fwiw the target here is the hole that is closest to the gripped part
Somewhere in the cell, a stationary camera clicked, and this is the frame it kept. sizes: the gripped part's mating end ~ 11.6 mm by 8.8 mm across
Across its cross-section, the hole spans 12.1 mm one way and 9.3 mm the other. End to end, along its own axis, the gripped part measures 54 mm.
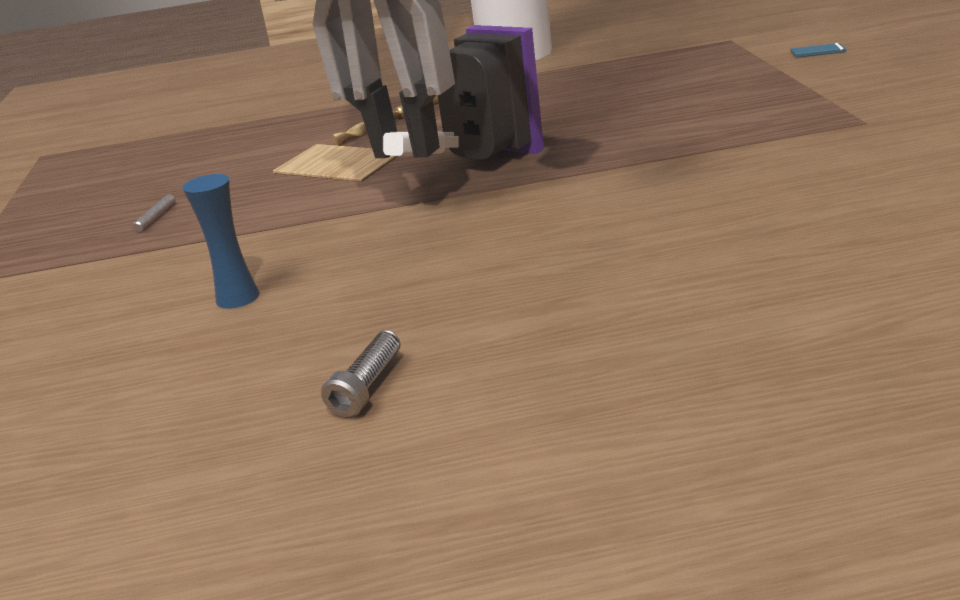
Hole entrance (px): (471, 129)
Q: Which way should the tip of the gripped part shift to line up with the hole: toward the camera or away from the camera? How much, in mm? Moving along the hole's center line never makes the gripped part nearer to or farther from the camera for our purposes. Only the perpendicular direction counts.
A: 0 mm
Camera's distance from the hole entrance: 61.1 cm
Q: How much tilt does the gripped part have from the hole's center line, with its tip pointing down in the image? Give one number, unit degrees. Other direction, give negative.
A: 16
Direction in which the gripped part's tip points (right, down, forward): [0.58, -0.16, 0.80]
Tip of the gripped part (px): (450, 141)
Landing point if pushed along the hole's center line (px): (471, 128)
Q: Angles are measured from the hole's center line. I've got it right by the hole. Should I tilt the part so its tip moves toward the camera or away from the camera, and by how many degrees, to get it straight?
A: Tip toward the camera, 10°
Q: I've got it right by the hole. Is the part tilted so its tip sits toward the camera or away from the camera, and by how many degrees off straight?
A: Tip away from the camera, 10°
